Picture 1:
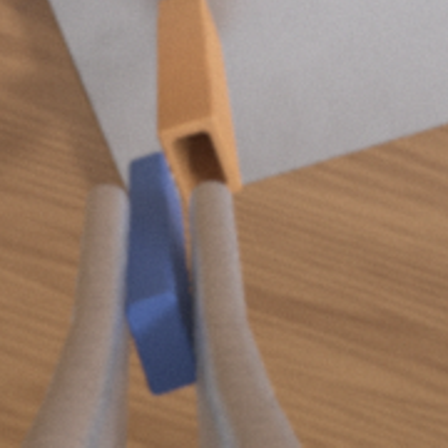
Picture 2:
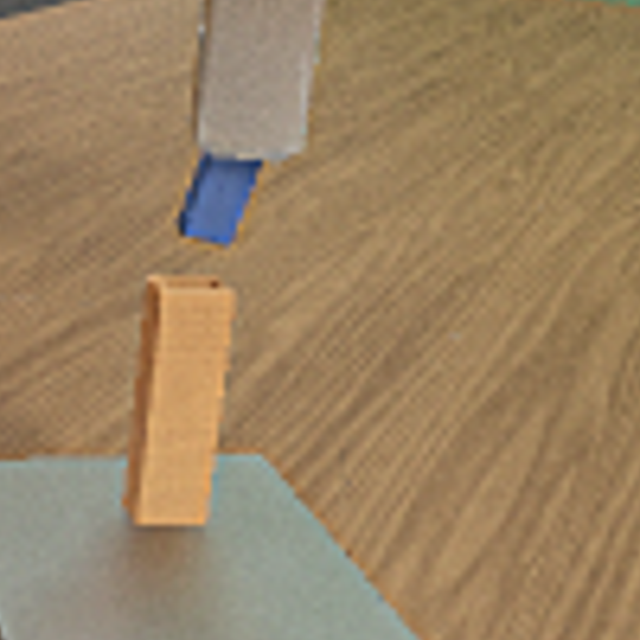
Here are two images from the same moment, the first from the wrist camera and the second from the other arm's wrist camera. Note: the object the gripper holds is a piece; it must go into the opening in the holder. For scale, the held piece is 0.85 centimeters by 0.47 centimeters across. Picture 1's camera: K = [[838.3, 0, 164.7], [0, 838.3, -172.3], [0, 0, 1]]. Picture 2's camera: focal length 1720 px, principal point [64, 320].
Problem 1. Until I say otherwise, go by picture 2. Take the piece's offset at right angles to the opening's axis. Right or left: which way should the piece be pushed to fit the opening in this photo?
It should be pushed to the left.
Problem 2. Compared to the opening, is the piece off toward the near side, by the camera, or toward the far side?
Toward the far side, 6 mm.
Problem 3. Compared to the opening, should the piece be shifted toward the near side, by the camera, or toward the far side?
Toward the near side, 6 mm.
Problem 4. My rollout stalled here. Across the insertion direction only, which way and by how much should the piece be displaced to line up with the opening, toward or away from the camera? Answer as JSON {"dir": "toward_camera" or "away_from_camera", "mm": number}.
{"dir": "toward_camera", "mm": 6}
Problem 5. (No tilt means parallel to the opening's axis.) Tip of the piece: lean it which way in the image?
Right
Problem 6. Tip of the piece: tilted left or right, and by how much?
Left by 14°
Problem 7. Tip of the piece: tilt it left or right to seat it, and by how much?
Right by 14°
